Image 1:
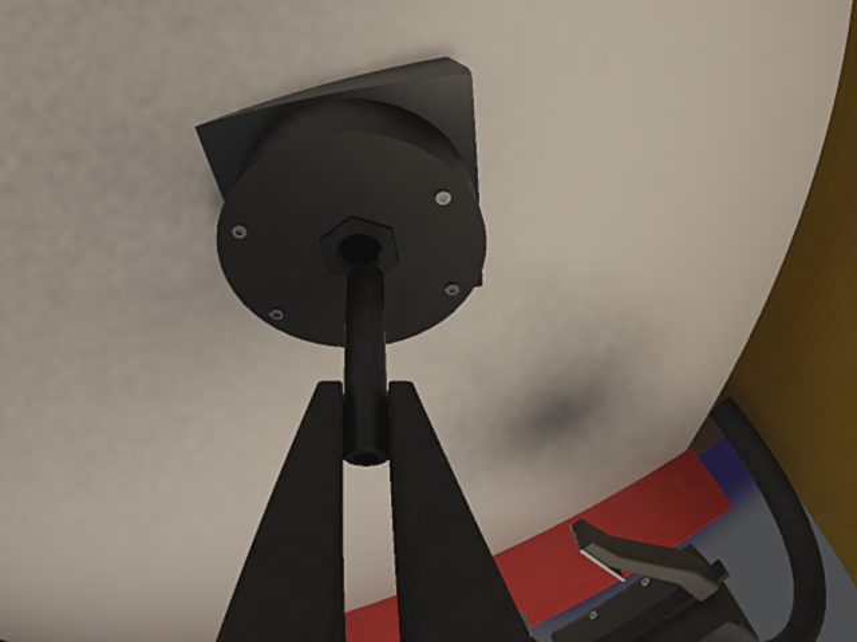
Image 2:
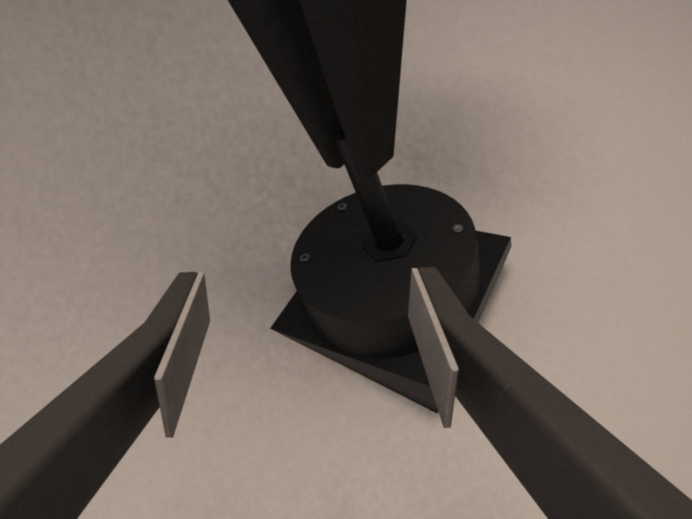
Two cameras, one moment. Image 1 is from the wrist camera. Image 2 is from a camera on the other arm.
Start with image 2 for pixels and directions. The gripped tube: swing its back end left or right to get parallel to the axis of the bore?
Right

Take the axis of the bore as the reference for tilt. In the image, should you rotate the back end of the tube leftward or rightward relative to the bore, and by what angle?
Rightward, 4°

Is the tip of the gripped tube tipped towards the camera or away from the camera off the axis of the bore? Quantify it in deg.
Away, 4°

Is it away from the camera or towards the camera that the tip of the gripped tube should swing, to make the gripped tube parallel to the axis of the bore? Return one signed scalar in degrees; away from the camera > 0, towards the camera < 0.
-4

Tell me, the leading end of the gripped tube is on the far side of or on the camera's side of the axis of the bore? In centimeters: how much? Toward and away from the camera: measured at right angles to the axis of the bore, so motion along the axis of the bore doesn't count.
Camera's side, 0.3 cm

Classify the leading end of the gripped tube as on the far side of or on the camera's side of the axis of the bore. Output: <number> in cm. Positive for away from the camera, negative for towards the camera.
-0.3

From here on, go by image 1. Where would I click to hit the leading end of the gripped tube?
(365, 276)

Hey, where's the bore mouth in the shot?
(359, 252)

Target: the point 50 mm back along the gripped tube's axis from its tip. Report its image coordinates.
(365, 426)

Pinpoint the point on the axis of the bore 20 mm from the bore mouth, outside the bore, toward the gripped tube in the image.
(358, 296)

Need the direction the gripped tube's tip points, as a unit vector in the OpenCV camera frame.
[-0.08, -0.78, 0.62]

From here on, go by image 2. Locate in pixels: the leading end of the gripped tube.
(385, 232)

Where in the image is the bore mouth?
(388, 239)

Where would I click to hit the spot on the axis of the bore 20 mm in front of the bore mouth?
(380, 207)

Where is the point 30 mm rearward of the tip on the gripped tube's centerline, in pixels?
(367, 184)

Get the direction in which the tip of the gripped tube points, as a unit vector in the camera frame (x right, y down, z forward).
[0.31, 0.61, 0.73]

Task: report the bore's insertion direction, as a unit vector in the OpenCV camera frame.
[0.25, 0.68, 0.69]

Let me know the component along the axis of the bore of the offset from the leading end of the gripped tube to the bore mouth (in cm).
0.8 cm

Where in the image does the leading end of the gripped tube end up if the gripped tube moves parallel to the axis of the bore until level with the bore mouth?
(388, 244)

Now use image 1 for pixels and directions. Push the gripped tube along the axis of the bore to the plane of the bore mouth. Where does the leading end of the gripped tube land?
(365, 260)
